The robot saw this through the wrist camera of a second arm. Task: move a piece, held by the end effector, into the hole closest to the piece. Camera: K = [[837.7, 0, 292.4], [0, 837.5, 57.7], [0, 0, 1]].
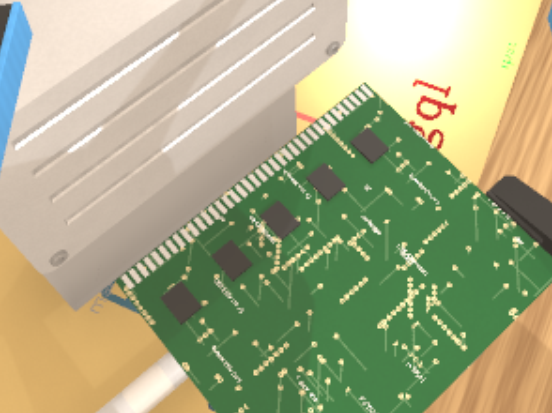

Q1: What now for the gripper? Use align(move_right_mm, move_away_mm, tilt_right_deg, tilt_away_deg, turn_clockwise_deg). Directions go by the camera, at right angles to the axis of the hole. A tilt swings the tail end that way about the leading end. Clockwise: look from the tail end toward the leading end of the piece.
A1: align(0.1, 0.0, 0, 0, 0)
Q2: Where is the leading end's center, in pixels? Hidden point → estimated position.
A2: (247, 175)
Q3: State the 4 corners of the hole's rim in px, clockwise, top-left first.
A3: (69, 216), (312, 34), (312, 39), (72, 220)
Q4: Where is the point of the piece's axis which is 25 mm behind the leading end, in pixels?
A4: (319, 253)
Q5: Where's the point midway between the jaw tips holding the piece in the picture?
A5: (366, 305)
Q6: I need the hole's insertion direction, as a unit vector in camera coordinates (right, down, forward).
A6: [-0.66, -0.63, 0.41]
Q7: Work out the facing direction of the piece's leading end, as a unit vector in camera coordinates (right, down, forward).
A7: [-0.66, -0.64, 0.40]
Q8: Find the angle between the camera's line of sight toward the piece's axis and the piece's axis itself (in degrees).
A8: 70
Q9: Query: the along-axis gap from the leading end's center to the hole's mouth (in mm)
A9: 18.8
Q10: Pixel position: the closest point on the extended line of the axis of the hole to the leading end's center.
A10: (248, 175)
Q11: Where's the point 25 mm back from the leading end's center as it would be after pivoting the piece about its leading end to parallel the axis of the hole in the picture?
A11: (319, 253)
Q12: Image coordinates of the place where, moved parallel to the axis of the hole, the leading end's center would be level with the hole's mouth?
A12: (198, 122)
